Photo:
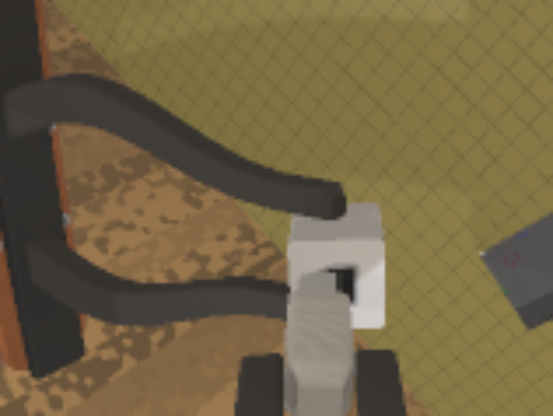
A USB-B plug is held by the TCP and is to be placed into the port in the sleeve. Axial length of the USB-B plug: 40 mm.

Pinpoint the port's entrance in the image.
(337, 286)

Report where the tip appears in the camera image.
(316, 287)

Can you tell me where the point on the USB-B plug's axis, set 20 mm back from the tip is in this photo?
(317, 340)

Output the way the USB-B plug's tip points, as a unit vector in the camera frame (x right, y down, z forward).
[0.02, -0.43, 0.90]

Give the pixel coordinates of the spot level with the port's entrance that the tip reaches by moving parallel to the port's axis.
(316, 286)

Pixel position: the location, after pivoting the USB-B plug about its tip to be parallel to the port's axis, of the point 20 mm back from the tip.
(313, 331)

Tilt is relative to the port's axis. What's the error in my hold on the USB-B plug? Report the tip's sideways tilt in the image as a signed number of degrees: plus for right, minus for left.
-3°

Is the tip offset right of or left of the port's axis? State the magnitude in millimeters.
4.4 mm left

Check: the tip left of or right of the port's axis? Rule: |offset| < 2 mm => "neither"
left

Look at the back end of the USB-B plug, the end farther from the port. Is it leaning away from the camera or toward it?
Away

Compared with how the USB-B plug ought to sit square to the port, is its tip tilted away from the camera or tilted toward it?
Toward it
